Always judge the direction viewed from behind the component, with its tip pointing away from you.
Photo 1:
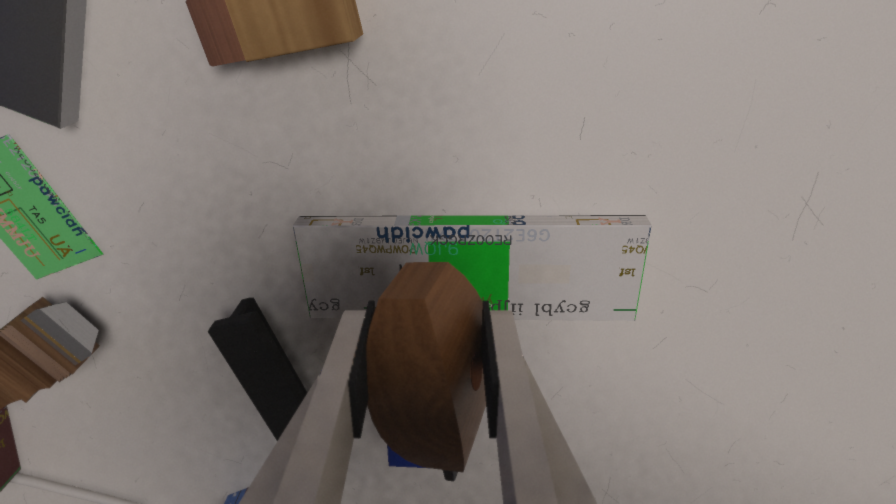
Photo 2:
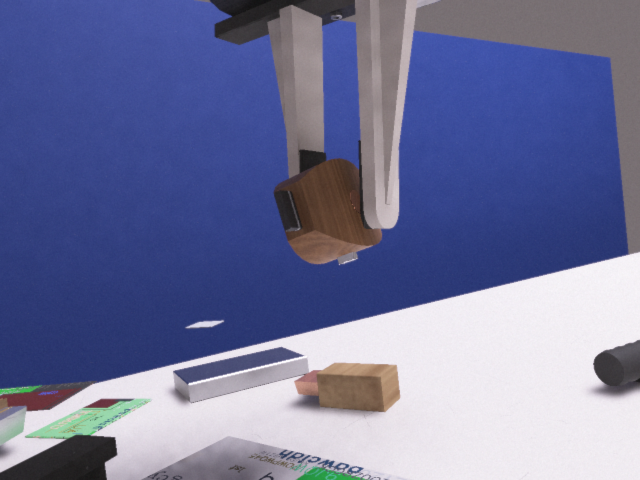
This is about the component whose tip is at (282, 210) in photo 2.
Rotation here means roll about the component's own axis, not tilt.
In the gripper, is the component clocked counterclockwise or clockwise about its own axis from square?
Clockwise
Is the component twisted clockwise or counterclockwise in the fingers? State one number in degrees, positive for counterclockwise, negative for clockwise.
-18
